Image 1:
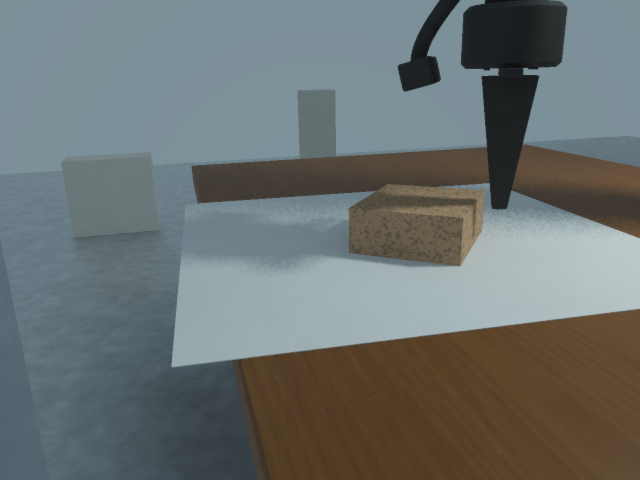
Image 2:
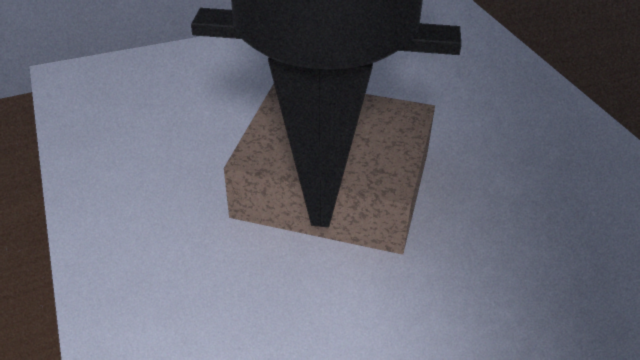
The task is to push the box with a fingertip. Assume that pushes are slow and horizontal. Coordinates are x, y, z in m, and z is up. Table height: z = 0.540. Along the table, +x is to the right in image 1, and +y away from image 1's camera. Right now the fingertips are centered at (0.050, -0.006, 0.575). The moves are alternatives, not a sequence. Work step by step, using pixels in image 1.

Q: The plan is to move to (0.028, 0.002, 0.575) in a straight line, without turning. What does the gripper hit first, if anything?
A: Path of the gripper's tip: (498, 208) to (472, 206)
Height above the table: 0.035 m to 0.035 m
After 0.013 m, a finger hits the box at (476, 199).
Answer: The box

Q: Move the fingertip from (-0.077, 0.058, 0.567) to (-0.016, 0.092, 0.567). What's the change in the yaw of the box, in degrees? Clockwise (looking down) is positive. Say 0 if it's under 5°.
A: Center of mass: (419, 220)
Path: (350, 203) to (406, 194)
Looking along the push, its line passes 0.068 m left of the center of mass.
Pushing on the left turns it clockwise.
Answer: 16

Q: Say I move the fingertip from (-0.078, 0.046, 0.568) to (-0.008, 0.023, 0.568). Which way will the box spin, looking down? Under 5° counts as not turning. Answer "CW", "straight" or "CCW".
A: Center of mass: (419, 220)
Path: (349, 205) to (426, 209)
Looking along the push, its line passes 0.011 m left of the center of mass.
Pushing on the left turns it clockwise.
Answer: CW

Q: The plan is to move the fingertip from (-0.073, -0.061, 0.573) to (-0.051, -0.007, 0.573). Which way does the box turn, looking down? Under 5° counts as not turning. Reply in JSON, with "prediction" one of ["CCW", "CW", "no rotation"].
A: Center of mass: (419, 220)
Path: (362, 230) to (383, 212)
Looking along the push, its line passes 0.024 m left of the center of mass.
Pushing on the left turns it clockwise.
Answer: {"prediction": "CW"}

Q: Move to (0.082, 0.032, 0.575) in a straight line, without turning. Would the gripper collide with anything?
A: Path of the gripper's tip: (498, 208) to (520, 197)
Height above the table: 0.035 m to 0.035 m
Nothing is in the way.
Answer: No

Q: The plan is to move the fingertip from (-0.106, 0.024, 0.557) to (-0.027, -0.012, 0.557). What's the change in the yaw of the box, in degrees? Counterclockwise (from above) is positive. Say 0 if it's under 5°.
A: Center of mass: (419, 220)
Path: (321, 223) to (411, 232)
Looking along the push, its line passes 0.029 m right of the center of mass.
Pushing on the right turns it counterclockwise.
Answer: 30
